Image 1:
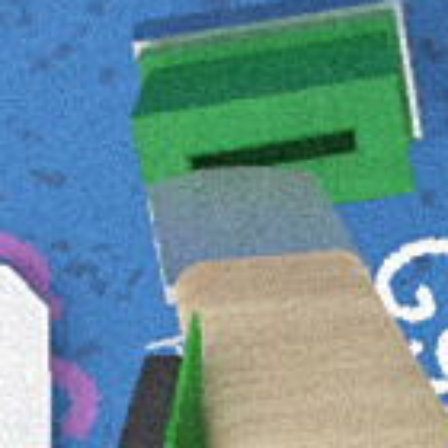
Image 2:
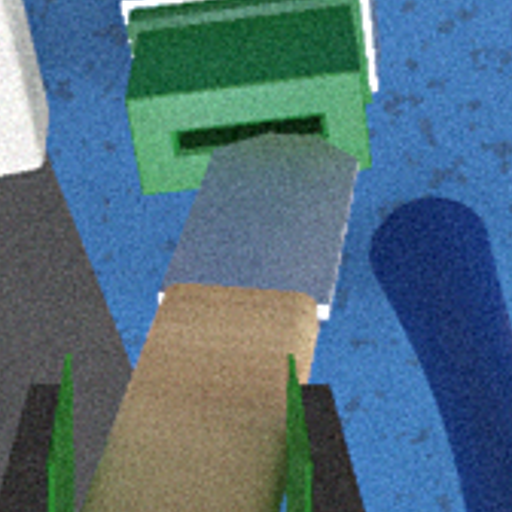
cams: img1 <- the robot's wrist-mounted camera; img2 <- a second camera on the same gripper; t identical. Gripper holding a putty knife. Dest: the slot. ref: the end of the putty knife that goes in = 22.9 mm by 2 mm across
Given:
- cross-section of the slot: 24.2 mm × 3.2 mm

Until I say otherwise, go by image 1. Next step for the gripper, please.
Swing the putty knife's back end 8° left and 3° farther from the camera, pivoting on its leading end. Turn it 7° counterclockwise, as seen from its back end. Shift the putty knife 7 mm right and 2 mm closer to the camera. Then push it straight in.
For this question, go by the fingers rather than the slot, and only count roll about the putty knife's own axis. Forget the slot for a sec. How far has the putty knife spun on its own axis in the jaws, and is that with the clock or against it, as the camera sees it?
2 degrees against the clock
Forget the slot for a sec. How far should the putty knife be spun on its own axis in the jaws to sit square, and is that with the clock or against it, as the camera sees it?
2 degrees with the clock
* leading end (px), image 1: (224,171)
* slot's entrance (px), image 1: (273,156)
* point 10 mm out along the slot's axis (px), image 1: (272,176)
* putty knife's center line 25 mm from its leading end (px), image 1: (244,220)
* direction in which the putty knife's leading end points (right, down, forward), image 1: [-0.20, -0.19, 0.96]
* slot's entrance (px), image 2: (249,135)
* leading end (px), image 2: (292,137)
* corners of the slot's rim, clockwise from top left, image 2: (175,135), (320,117), (323,135), (178,152)
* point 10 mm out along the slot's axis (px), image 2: (248,161)
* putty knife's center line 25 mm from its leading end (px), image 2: (270,211)
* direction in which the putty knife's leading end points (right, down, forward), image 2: [0.20, -0.46, 0.87]
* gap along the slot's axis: 3 mm
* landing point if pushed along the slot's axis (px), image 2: (291,129)
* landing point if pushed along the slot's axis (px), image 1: (226,164)
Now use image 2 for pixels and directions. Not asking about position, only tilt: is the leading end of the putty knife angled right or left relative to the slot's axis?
right
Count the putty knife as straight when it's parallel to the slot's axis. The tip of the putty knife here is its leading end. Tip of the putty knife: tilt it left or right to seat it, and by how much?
Left by 9°
